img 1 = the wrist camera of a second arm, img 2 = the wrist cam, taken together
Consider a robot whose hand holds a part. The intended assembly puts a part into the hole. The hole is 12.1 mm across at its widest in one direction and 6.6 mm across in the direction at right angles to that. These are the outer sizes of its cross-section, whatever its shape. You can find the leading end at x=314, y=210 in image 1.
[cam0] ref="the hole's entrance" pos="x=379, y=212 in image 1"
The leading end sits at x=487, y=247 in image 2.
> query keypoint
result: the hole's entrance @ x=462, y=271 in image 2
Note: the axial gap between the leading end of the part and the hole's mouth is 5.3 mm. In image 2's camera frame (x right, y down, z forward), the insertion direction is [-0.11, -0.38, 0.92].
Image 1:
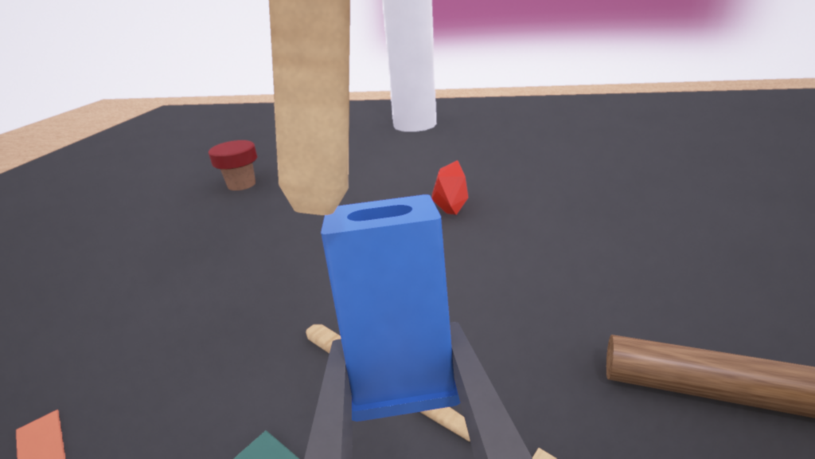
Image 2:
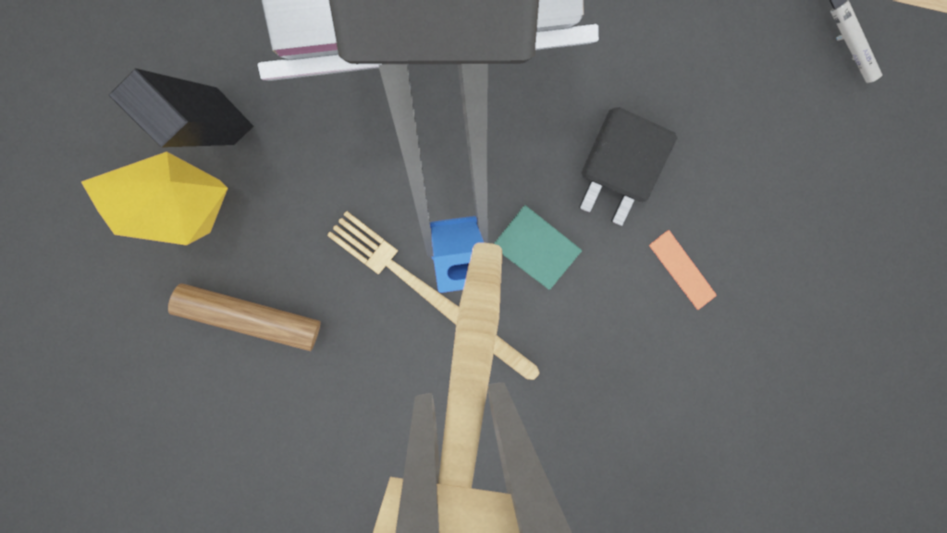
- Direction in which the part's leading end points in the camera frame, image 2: [0.07, -0.32, 0.95]
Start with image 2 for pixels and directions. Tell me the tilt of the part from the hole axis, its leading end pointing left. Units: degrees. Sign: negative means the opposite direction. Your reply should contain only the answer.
-9
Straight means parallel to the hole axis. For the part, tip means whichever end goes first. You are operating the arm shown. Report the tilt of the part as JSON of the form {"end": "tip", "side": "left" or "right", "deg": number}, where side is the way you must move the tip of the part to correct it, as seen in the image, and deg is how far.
{"end": "tip", "side": "left", "deg": 9}
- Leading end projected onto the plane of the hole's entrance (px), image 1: x=320, y=241
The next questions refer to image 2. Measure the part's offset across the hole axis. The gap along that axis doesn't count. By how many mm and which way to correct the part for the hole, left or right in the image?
11.6 mm left
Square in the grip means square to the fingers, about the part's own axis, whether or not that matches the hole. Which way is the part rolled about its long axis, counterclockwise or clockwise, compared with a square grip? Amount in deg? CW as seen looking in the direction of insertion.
Clockwise, 13°
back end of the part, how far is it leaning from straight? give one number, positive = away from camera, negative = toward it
-7°
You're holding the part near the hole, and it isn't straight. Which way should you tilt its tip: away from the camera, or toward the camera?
toward
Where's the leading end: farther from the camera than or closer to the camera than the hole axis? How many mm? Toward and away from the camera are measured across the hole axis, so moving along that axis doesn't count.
Closer, 8.7 mm
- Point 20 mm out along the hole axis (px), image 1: x=364, y=99
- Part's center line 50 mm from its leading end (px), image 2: x=480, y=299
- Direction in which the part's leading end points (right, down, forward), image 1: [-0.07, 0.90, 0.42]
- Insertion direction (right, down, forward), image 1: [0.10, 0.93, 0.36]
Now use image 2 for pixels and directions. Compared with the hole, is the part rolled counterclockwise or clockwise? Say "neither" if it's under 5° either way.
Clockwise
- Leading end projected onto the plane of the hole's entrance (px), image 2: x=486, y=242
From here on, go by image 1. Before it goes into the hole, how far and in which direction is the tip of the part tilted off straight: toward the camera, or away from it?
6° away from the camera
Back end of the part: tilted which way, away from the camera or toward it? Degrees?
Toward the camera, 6°
